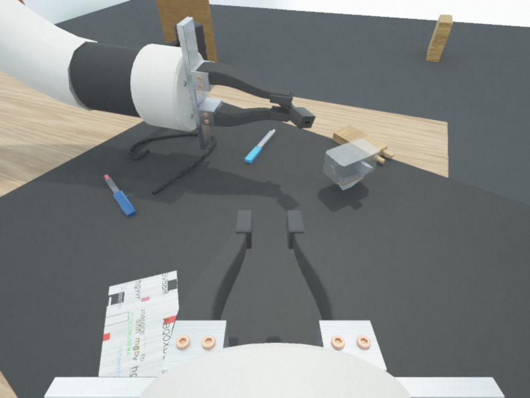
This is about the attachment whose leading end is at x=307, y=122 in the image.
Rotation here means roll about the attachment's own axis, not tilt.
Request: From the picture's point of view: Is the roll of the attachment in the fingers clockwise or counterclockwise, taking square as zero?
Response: Clockwise

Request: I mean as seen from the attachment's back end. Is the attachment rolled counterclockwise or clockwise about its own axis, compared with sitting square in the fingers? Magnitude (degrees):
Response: Counterclockwise, 18°

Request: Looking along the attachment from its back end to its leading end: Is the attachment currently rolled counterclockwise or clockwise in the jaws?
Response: Counterclockwise
